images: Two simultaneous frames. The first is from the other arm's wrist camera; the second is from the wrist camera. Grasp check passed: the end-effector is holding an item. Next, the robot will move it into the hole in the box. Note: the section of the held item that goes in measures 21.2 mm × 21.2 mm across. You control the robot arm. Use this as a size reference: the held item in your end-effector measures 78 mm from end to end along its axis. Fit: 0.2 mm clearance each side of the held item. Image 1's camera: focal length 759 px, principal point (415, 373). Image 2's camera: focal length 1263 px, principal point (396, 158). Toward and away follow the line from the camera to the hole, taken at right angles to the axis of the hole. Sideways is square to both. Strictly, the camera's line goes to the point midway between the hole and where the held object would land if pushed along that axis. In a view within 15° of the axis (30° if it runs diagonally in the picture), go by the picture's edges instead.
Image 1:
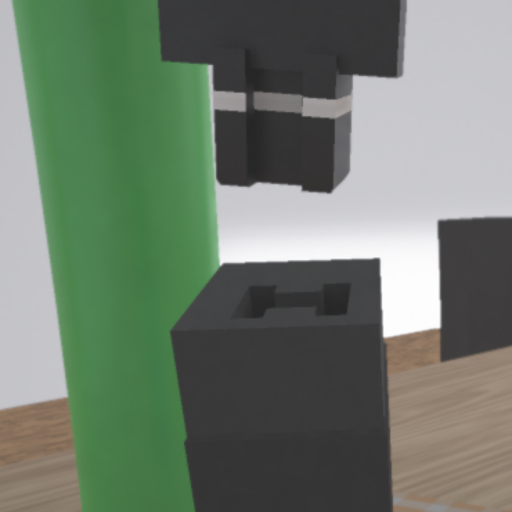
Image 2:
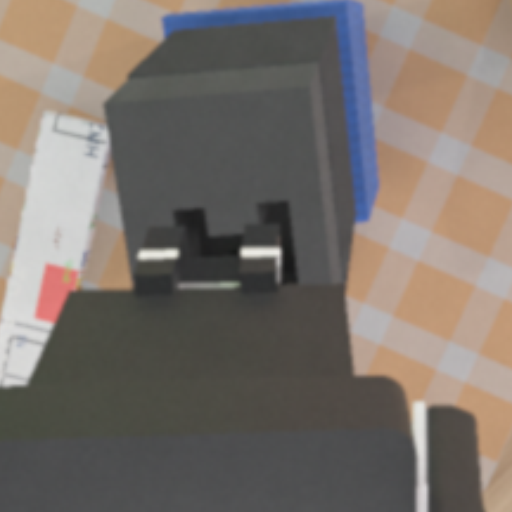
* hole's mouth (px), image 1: (294, 299)
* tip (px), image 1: (287, 180)
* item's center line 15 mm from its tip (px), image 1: (287, 97)
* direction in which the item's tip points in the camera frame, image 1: [-0.07, 0.92, 0.39]
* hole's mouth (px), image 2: (237, 259)
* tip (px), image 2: (217, 282)
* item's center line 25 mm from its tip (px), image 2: (207, 344)
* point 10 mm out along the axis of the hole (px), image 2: (230, 279)
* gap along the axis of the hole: 22.5 mm
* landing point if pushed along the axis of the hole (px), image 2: (234, 238)
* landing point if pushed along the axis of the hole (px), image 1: (297, 293)

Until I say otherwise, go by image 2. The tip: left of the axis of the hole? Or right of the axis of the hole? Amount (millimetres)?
1.9 mm left

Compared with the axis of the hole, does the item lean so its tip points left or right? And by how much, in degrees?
5 deg left

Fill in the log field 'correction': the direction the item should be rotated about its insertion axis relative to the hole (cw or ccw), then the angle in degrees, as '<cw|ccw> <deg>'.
ccw 6

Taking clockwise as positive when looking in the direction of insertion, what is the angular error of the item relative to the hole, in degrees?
6°

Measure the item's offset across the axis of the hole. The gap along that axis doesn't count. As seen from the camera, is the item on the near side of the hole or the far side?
near

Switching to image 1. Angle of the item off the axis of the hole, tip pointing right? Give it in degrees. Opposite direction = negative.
-5

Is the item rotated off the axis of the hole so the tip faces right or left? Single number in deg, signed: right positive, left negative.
-5
